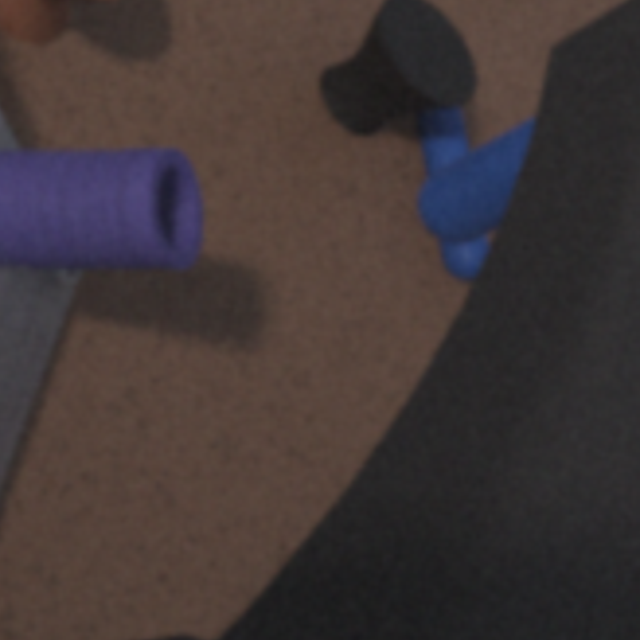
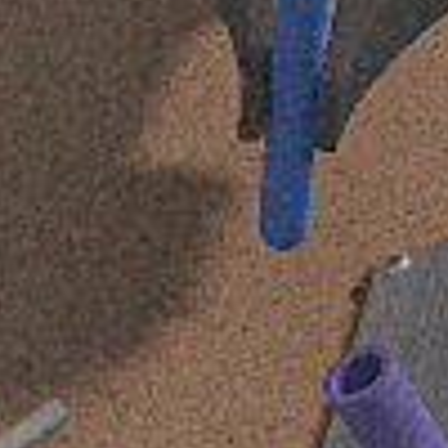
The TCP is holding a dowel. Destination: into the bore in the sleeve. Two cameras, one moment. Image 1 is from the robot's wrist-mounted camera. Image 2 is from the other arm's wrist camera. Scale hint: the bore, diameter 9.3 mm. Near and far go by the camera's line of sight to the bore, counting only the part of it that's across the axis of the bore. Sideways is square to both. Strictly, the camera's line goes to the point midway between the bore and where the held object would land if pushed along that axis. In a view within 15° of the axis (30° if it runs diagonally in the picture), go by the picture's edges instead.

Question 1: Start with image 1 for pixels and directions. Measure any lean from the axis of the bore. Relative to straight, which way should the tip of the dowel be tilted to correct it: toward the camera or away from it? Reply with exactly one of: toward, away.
toward

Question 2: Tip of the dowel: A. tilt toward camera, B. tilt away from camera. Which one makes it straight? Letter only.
A

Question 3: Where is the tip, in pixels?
(431, 218)

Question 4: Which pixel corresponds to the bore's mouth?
(177, 208)

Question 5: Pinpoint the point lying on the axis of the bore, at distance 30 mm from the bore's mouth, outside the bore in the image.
(446, 193)

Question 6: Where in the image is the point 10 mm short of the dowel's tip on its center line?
(500, 182)

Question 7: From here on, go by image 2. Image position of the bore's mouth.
(356, 373)

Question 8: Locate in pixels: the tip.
(280, 245)

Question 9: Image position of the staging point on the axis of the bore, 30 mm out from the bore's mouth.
(275, 250)

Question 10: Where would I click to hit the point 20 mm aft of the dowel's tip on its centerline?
(288, 148)

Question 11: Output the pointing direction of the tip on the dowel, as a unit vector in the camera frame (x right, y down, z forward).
[-0.06, 0.78, 0.63]

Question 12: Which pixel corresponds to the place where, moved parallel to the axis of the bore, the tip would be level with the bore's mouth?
(357, 361)

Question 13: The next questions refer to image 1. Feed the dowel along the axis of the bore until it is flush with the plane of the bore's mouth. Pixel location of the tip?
(173, 230)

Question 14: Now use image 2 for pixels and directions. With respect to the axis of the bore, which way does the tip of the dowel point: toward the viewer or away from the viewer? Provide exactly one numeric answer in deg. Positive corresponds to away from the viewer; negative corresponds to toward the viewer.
15

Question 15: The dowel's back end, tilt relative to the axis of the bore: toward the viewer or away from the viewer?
toward
